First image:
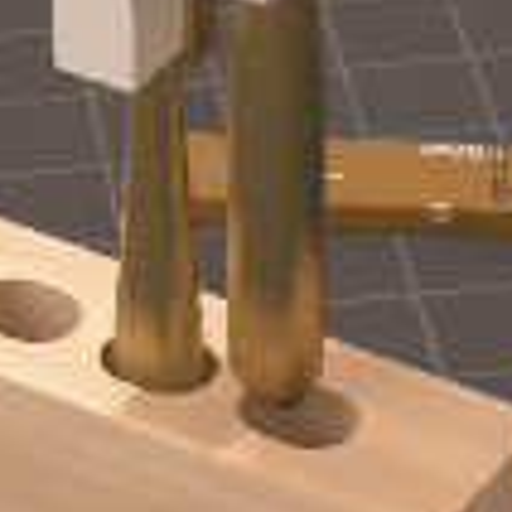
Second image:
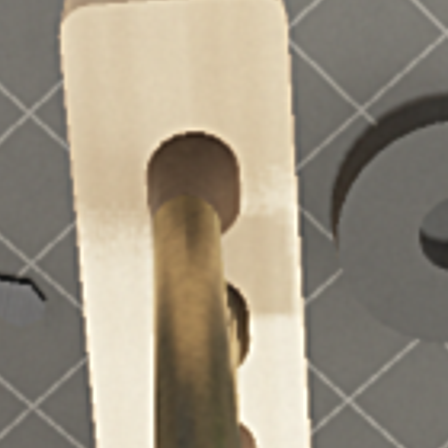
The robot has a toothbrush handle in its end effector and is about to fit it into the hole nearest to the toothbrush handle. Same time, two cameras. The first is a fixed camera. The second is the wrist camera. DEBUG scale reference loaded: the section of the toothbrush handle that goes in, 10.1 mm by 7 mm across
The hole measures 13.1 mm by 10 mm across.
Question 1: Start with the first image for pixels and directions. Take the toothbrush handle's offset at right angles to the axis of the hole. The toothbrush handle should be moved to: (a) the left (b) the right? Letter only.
b

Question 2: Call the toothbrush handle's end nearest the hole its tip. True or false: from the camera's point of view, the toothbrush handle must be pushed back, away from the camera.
False

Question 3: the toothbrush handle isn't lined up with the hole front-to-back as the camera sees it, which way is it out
back, away from the camera

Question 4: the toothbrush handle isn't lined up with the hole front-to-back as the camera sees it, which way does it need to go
forward, toward the camera
